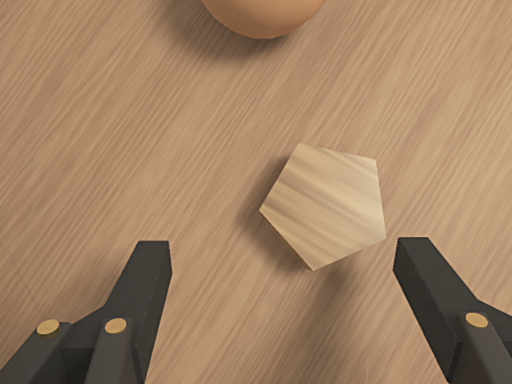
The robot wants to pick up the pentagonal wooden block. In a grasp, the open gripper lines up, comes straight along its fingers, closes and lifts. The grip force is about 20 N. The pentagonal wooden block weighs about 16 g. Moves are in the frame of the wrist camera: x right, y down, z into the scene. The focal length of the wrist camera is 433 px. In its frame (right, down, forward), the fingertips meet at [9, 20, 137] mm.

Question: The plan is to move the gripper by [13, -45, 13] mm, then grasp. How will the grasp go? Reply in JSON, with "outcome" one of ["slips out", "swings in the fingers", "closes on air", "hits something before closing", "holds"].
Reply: {"outcome": "closes on air"}

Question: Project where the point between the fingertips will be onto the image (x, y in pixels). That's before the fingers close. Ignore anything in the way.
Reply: [318, 120]

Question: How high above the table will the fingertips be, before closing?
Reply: 27 mm

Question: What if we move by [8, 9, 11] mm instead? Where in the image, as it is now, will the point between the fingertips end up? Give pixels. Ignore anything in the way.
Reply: [303, 278]
